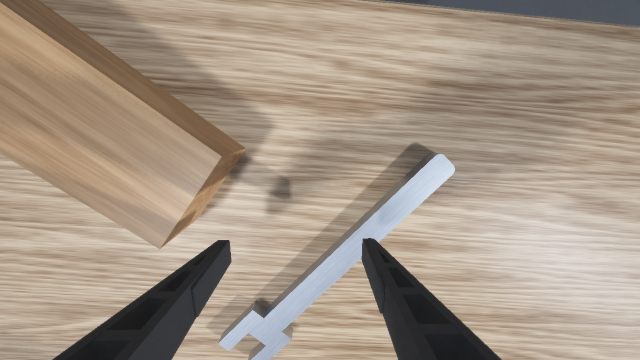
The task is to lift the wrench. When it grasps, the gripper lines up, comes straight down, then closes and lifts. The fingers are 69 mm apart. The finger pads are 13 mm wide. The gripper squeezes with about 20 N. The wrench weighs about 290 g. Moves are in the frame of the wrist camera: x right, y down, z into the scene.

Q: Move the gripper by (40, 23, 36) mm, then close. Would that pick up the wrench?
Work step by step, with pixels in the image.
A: Open fingertips: (309, 268) and (410, 266)
Their height above the table: 8 mm
Way in: a finger hits the wrench at (307, 276).
Answer: No.
